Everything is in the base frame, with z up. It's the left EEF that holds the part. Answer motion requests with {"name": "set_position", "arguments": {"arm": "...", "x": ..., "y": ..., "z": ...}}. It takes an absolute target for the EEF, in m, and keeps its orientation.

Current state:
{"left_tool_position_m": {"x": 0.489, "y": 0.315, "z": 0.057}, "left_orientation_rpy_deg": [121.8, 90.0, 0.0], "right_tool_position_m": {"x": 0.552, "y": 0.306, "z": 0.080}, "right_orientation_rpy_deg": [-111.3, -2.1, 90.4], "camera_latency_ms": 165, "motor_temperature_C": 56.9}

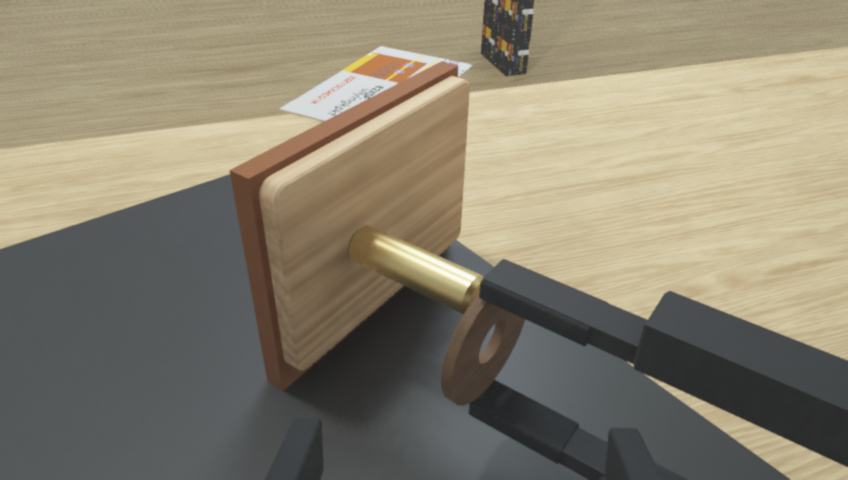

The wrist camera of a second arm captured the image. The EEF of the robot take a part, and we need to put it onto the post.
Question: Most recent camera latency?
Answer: 165 ms

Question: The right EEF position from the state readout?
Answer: {"x": 0.552, "y": 0.306, "z": 0.080}

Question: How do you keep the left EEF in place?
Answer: {"name": "set_position", "arguments": {"arm": "left", "x": 0.489, "y": 0.315, "z": 0.057}}
